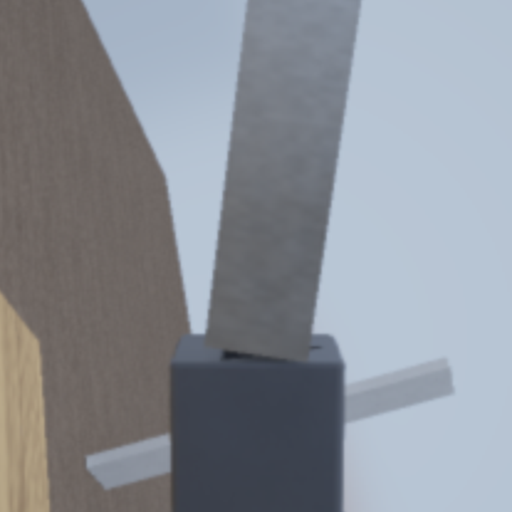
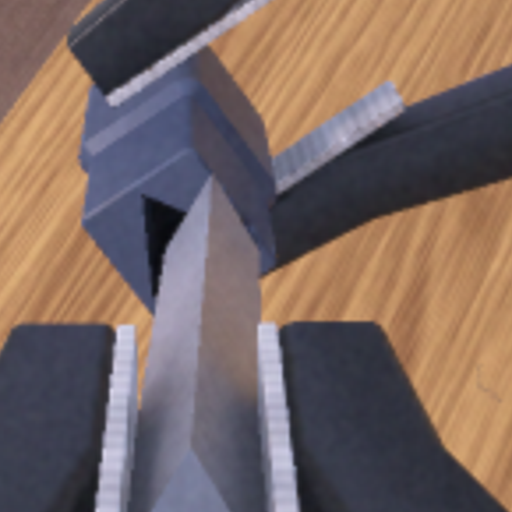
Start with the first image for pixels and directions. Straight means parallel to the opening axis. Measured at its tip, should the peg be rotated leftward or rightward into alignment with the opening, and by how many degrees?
Rightward, 8°

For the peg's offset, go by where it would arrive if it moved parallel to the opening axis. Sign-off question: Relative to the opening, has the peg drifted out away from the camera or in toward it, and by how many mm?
In toward the camera, 4.4 mm

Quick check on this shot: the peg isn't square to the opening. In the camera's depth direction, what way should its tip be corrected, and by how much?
Toward the camera, 2°
